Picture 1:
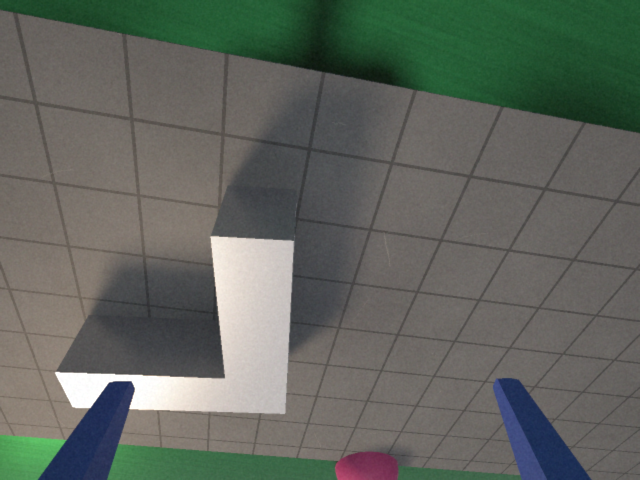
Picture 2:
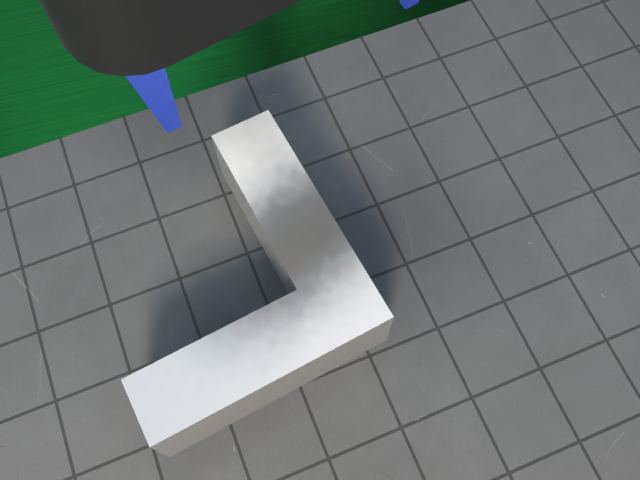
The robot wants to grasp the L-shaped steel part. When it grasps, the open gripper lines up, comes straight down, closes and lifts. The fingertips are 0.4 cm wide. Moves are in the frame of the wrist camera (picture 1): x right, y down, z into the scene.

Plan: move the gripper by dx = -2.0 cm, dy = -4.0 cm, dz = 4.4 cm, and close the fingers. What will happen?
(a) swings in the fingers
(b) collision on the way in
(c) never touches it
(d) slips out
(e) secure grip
a
